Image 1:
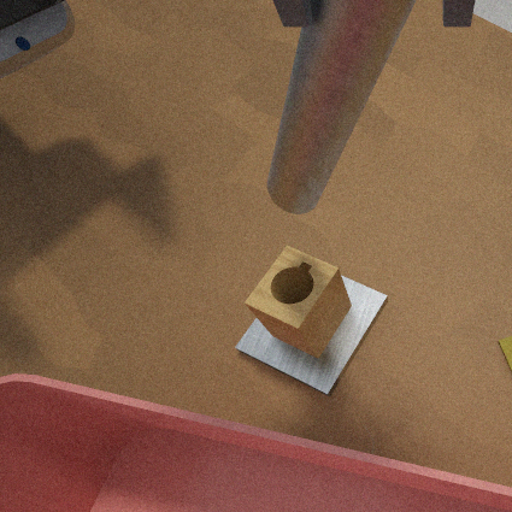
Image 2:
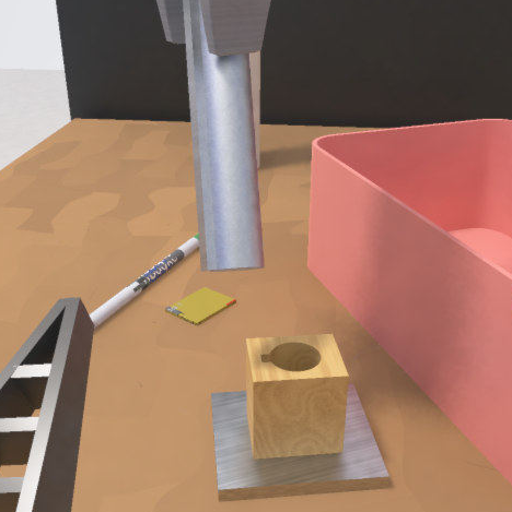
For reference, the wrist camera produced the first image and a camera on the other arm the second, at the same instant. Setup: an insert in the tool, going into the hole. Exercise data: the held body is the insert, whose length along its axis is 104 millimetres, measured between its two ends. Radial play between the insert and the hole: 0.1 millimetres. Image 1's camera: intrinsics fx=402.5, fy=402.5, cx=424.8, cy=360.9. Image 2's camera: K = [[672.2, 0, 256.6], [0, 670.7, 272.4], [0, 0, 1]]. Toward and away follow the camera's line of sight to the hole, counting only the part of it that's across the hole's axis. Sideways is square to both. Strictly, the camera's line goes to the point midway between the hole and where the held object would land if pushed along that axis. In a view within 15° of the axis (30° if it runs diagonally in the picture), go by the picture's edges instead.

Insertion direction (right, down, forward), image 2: [0.00, 0.89, 0.46]
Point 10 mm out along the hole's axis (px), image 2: (295, 334)
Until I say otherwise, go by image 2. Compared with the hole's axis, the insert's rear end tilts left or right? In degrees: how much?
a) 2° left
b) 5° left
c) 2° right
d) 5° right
b
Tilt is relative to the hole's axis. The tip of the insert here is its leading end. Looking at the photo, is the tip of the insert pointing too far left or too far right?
It's pointing too far right.
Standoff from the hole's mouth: 37.9 mm
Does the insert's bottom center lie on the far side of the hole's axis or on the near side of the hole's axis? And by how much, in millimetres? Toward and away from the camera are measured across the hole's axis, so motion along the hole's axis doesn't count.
Near side, 2.1 mm
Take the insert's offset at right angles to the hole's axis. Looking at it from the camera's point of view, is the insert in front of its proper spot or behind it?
front
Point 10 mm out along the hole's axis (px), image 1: (285, 272)
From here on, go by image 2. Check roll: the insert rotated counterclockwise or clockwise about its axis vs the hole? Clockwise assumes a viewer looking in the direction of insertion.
Counterclockwise
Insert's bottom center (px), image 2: (236, 269)
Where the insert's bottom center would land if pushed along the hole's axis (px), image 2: (238, 359)
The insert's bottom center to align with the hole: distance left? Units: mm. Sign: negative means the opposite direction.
-21.4
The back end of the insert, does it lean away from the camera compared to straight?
Yes
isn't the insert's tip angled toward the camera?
yes
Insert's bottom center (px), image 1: (293, 189)
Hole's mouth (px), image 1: (292, 285)
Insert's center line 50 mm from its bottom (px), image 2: (227, 128)
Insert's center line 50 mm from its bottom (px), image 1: (324, 101)
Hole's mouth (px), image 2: (295, 356)
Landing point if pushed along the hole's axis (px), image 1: (318, 250)
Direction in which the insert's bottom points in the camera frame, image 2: [0.07, 1.00, -0.05]
